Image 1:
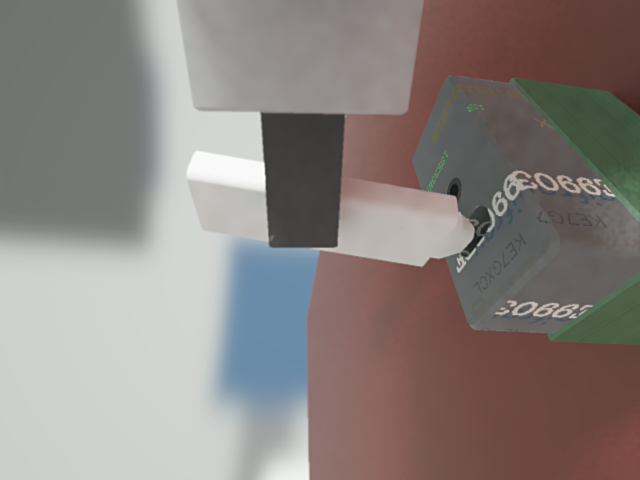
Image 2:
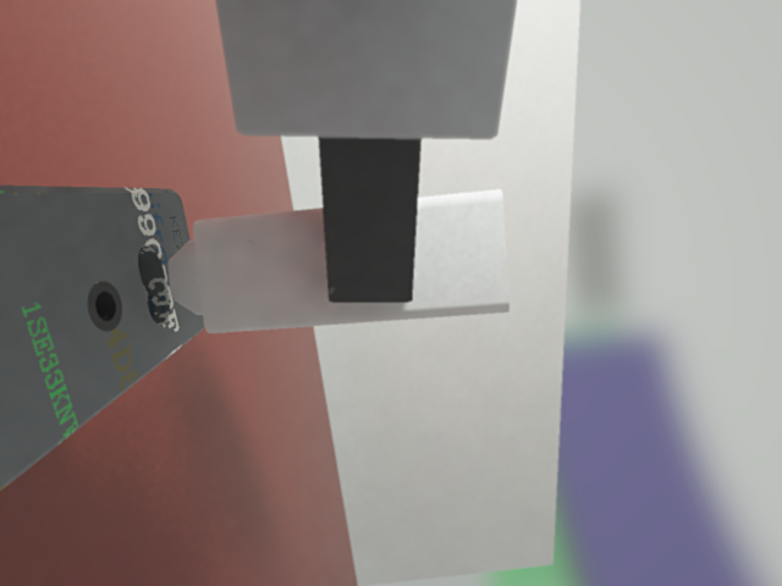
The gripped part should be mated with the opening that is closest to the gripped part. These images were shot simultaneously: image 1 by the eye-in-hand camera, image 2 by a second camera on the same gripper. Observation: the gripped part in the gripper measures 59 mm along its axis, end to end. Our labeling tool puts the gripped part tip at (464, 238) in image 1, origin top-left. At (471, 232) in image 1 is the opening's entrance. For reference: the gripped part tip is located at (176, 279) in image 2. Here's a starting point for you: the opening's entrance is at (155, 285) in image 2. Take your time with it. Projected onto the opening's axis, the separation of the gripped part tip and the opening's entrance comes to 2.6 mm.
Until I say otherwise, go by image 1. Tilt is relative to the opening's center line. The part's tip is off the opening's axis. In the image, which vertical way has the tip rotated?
Down
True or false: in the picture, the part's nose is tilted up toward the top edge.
False
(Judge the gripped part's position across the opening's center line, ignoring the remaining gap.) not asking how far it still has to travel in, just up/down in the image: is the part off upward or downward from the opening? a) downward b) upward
a
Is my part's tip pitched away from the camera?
No.
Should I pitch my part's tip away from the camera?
Yes.
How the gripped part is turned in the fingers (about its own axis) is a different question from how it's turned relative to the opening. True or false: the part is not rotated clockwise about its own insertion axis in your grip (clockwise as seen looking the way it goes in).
False
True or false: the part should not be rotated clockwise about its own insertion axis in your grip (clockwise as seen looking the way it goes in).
True
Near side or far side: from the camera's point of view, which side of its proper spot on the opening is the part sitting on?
Near side
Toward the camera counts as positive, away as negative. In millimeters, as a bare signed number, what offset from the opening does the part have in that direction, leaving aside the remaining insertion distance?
1.9
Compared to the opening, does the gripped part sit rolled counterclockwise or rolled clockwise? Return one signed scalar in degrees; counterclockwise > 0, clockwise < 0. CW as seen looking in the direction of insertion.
-10.0
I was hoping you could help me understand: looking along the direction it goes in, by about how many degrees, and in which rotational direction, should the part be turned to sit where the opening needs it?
10.0° counterclockwise
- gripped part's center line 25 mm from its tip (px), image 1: (354, 220)
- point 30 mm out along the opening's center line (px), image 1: (342, 221)
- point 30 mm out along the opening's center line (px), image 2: (323, 267)
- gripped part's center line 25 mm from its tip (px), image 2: (308, 268)
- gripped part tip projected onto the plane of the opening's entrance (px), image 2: (162, 281)
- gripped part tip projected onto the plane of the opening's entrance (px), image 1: (475, 239)
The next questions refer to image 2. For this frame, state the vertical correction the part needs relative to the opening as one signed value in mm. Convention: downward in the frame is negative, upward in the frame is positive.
-0.6 mm
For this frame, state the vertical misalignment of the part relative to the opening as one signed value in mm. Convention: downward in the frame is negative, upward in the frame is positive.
+0.6 mm
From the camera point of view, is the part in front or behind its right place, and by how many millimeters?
Behind, 2.4 mm
